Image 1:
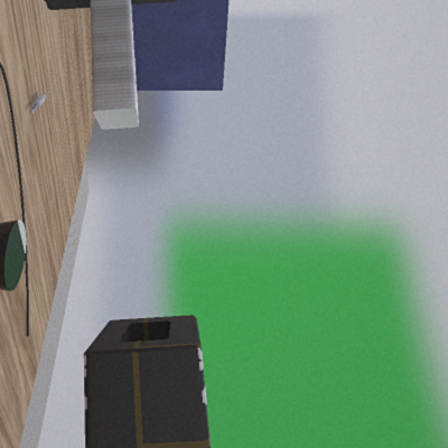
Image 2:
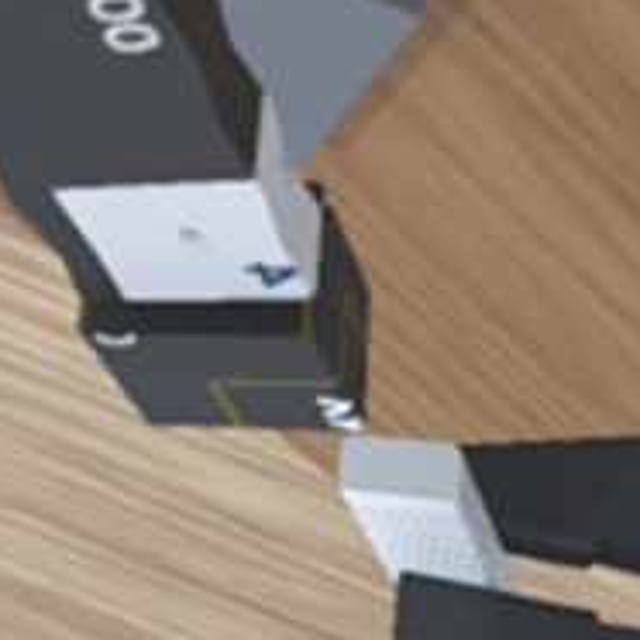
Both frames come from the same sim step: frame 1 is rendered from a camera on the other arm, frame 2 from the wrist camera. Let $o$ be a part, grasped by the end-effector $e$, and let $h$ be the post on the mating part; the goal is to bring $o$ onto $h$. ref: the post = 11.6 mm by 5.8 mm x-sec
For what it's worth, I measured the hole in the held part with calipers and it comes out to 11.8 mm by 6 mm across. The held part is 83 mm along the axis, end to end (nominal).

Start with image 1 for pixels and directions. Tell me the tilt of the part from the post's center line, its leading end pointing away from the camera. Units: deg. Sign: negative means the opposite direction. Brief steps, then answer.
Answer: Leading end at (147, 330)
10 mm back along its center line: (153, 422)
If it were straight, that would be at (153, 422)
The difference has a component of 0.0 px nearer to the camera
At about 3.2 px/mm, that's 0.0 / 3.2 = 0.0 mm
Its tail end leans asin(0.0 / 10) = 0° that way
Answer: 0
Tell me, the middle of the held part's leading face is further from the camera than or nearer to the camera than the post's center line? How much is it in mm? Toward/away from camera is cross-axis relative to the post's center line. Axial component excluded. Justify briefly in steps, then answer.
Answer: Image 1: leading end at (147, 330), post at (117, 119)
Image 2: leading end at (257, 355), post at (398, 467)
Let g be the gap along the axis, d the offset away from image 1's camera, and s the offset to the right in image 1
s ≈ 2.6 mm
In image 1 it looks 28.0 mm out along the axis: 0.97 g + 0.23 d = 28.0
In image 2 it looks -6.6 mm across the axis (right is positive): -0.84 d - 0.55 s = -6.6
Solving: g = 27.4 mm, d = 6.2 mm
Answer: further, 6.2 mm
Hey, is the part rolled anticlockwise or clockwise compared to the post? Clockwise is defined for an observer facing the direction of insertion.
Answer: anticlockwise
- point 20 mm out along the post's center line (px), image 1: (124, 275)
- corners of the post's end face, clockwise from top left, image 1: (92, 110), (136, 107), (139, 126), (101, 129)
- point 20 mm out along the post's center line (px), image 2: (351, 375)
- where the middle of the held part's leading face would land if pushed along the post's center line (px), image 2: (332, 483)
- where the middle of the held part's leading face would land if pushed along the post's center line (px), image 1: (135, 127)
